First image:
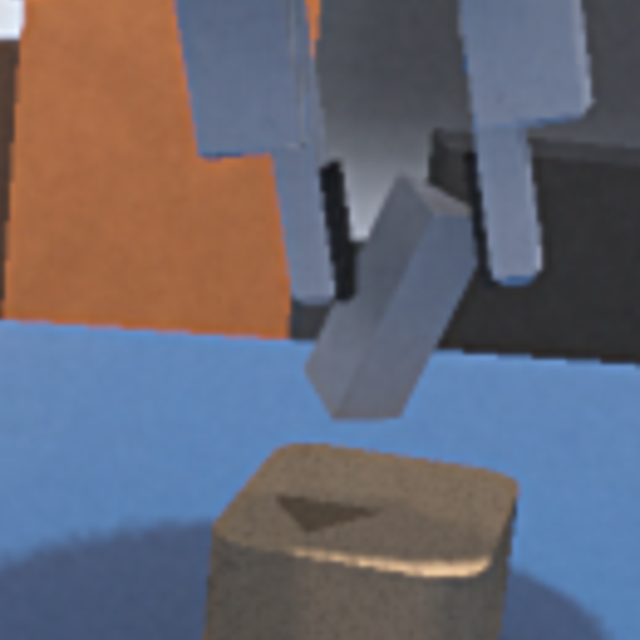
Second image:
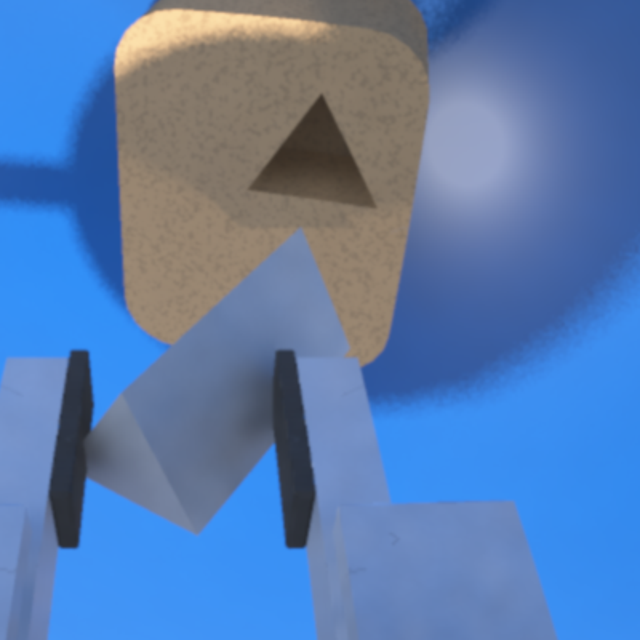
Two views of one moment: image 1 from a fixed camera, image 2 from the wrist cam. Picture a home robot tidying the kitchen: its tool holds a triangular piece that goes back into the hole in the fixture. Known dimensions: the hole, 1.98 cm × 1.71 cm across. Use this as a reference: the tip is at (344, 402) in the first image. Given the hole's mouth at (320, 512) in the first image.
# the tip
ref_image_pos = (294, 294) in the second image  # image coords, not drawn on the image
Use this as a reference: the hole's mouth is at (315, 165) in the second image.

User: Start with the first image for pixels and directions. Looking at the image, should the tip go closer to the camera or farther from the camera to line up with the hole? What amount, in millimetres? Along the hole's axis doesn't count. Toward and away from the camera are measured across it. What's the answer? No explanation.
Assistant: 12.2 mm closer
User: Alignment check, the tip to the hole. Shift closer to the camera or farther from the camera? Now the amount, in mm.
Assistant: 12.2 mm closer
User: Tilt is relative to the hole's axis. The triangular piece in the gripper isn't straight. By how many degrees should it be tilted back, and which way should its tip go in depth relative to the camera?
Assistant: 4°, tip toward the camera
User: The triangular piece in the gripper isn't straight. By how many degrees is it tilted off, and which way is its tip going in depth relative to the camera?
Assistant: 4°, tip away from the camera
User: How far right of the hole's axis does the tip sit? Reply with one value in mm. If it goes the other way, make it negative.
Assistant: 2.1
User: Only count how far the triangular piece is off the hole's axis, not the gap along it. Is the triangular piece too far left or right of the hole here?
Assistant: right
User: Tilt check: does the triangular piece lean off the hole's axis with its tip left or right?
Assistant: left
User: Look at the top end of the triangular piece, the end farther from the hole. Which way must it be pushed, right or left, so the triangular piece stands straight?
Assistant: Left
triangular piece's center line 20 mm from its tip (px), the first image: (395, 300)
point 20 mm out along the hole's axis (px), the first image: (332, 397)
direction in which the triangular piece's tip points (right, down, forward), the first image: [-0.45, 0.85, 0.28]
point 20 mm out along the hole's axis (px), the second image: (297, 233)
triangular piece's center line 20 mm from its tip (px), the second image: (218, 372)
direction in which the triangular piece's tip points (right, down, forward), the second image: [0.55, -0.55, 0.62]
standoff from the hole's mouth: 15.7 mm
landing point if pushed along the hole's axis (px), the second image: (308, 237)
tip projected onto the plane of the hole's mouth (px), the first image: (335, 490)
